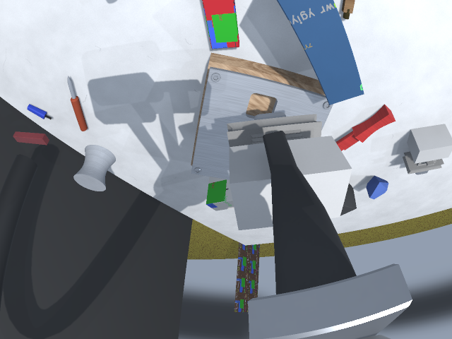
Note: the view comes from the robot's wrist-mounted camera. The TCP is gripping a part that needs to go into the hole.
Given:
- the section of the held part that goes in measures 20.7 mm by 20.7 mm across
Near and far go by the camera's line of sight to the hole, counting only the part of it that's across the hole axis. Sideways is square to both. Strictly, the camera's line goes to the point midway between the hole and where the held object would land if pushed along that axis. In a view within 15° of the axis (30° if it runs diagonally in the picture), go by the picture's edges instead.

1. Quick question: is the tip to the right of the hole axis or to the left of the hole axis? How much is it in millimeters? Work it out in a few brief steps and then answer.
Tip at [270, 126], hole at [261, 107]
Gap along the axis ≈ 28.4 mm
Pushed straight in, it lands at [264, 108]
Its miss has a component of 2.8 px right
Scale that way ≈ 1.31 px/mm
Offset = 2.8 / 1.31 = 2.1 mm
So: 2.1 mm right

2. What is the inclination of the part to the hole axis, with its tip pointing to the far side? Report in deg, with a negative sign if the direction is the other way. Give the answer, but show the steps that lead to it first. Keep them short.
If it were straight, the part would be seen about 30° from end-on
It's seen about 30° from end-on
Its tail end leans 30 - 30 = 0°
So: 0

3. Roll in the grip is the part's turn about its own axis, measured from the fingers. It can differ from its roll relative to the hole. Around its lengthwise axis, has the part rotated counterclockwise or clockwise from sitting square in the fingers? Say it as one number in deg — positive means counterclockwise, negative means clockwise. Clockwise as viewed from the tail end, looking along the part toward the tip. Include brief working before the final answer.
Across its tip, its midline runs from [255, 128] to [284, 124]
Square in the fingers, that would run from [256, 130] to [284, 122]
So it's rolled about 9° clockwise
So: -9

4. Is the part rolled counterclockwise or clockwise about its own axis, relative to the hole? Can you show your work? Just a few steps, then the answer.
Across its tip, its midline runs from [255, 128] to [284, 124]
Matched to the hole, that would run from [256, 123] to [284, 129]
So it's rolled about 21° counterclockwise
So: counterclockwise

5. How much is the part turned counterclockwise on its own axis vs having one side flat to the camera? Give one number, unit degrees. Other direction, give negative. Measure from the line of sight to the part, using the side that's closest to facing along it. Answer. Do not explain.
-12
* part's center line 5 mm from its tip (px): [271, 130]
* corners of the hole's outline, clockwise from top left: [251, 92], [278, 98], [270, 122], [244, 116]
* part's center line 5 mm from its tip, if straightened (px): [271, 130]
